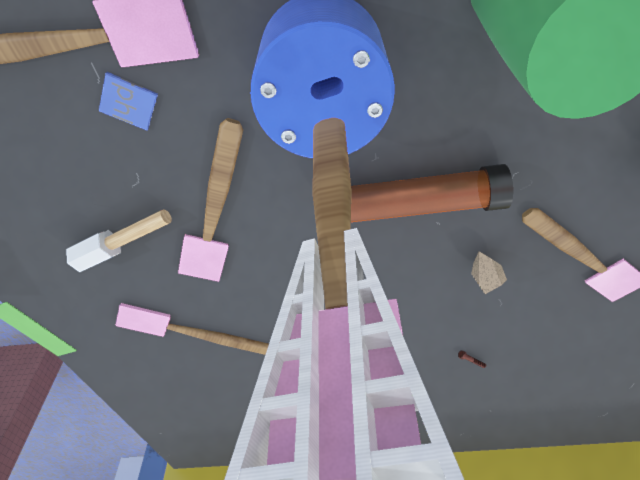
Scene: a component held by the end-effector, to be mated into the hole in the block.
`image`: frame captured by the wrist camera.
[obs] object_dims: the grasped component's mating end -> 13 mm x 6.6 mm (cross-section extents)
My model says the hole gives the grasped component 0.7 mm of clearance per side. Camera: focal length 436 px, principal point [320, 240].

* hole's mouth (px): [326, 88]
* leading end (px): [328, 122]
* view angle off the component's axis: 28.7°
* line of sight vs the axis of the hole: 24.6°
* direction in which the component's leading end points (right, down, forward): [-0.01, -0.69, 0.72]
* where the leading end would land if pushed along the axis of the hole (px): [328, 104]

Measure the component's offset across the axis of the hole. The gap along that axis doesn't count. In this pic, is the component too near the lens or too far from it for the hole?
Too far

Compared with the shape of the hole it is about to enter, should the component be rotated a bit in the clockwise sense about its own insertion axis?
No

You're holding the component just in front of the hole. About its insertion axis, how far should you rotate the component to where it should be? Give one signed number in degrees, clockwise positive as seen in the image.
-4.7°
